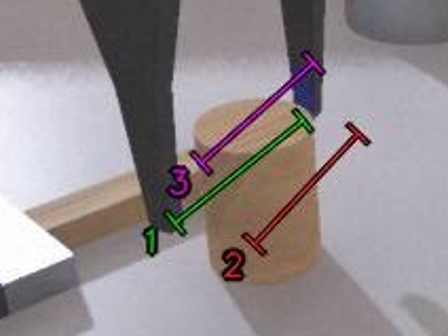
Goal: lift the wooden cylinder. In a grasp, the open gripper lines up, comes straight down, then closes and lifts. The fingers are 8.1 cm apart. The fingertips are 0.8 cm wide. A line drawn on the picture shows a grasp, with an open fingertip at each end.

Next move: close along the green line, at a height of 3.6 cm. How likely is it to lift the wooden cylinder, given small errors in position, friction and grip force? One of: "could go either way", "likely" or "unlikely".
likely
